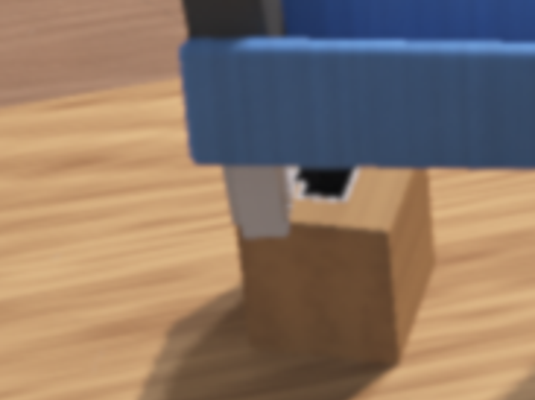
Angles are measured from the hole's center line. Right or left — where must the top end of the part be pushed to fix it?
It must be pushed to the right.

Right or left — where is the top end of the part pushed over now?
It is pushed over to the left.

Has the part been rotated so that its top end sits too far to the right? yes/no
no

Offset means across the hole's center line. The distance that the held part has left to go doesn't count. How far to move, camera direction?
17.3 mm away from the camera.

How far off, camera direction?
17.3 mm too close to the camera.

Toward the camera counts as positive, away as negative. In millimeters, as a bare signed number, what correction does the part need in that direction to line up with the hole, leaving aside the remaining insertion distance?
-17.3

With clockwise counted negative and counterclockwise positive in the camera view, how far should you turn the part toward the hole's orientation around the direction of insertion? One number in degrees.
-9°

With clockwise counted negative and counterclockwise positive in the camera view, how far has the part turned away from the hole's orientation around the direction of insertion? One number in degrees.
+9°

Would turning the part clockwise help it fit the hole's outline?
Yes.

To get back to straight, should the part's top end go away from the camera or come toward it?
Toward

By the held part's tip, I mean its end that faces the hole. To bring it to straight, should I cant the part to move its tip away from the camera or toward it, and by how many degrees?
Tip away from the camera, 2°

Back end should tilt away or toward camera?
toward

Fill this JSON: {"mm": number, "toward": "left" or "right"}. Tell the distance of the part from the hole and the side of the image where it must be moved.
{"mm": 10.1, "toward": "right"}

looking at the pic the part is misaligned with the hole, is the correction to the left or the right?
to the right
